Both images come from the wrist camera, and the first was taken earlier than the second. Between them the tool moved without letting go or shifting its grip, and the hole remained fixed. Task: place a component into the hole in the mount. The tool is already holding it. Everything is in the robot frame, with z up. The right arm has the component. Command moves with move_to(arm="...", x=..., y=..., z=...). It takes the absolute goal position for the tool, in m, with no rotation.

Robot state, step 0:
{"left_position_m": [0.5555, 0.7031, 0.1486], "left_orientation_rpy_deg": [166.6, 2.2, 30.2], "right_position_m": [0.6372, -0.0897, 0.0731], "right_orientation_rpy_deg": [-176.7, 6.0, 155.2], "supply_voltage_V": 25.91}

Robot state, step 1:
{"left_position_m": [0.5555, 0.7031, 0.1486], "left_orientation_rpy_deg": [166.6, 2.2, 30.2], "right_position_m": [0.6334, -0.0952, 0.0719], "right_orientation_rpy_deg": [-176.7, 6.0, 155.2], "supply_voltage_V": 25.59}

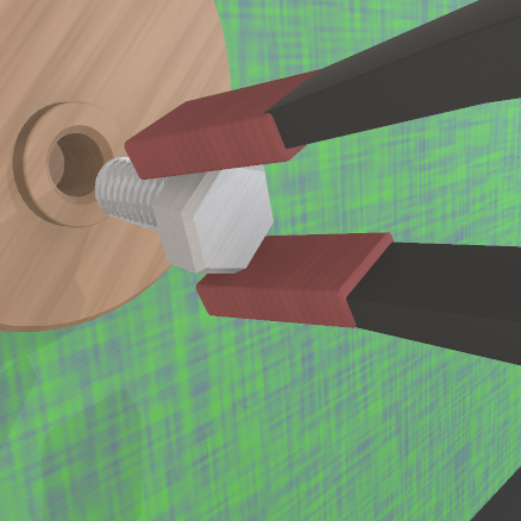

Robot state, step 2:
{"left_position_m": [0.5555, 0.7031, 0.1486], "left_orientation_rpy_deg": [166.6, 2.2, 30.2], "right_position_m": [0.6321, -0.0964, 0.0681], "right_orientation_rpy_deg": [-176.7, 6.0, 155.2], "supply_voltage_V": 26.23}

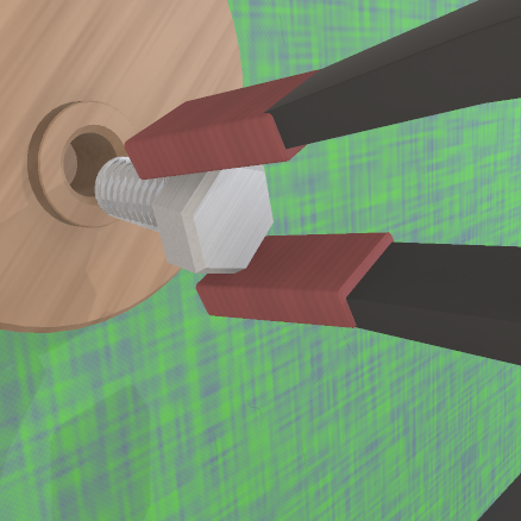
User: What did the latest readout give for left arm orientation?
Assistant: [166.6, 2.2, 30.2]
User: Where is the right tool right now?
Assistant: [0.6321, -0.0964, 0.0681]
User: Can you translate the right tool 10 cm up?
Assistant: move_to(arm="right", x=0.6321, y=-0.0964, z=0.1681)
